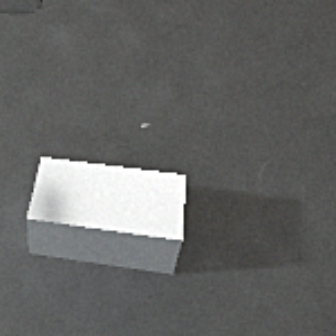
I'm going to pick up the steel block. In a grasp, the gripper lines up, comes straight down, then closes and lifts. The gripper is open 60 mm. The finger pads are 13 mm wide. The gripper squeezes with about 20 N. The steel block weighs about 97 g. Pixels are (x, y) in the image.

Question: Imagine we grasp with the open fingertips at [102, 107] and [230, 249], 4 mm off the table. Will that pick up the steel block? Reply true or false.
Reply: false
